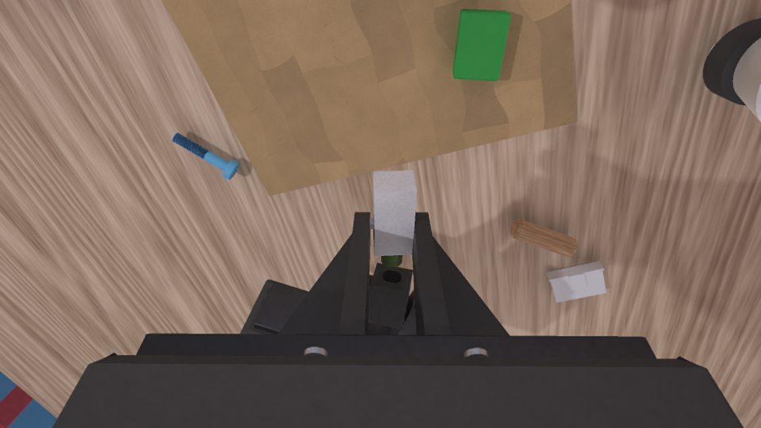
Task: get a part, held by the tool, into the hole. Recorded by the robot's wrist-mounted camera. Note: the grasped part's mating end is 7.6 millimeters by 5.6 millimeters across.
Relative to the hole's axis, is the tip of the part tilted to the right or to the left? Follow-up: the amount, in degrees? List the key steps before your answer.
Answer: Tip at [391, 261]
30 mm back along its center line: [393, 198]
If it were straight, that would be at [398, 195]
The difference has a component of 4.2 px to the left
At about 3.29 px/mm, that's 4.2 / 3.29 = 1.3 mm
Its back end leans asin(1.3 / 30) = 2° that way, so its tip points to the right
Answer: 2° right
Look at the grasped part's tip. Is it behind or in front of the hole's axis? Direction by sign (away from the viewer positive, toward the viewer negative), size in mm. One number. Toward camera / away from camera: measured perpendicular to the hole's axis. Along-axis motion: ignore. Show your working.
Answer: Tip at [391, 261], hole at [391, 276]
Gap along the axis ≈ 12.7 mm
Pushed straight in, it lands at [389, 283]
Its miss has a component of 7.1 px toward the viewer
Scale that way ≈ 2.06 px/mm
Offset = 7.1 / 2.06 = 3.4 mm
Answer: -3.4
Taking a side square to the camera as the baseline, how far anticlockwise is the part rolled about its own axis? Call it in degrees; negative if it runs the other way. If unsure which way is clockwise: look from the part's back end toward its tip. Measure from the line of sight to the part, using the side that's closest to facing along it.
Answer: 6
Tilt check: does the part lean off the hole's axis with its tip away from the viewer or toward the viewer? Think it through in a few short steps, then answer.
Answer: If it were straight, the part would be seen about 42° from end-on
It's seen about 39° from end-on
Its back end leans 42 - 39 = 3° toward the viewer, so its tip points away from the viewer
Answer: Away
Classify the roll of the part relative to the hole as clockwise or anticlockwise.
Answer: Anticlockwise
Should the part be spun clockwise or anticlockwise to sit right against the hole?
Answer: clockwise
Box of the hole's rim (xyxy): [381, 270, 401, 282]
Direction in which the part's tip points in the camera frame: [0.00, 0.72, 0.70]
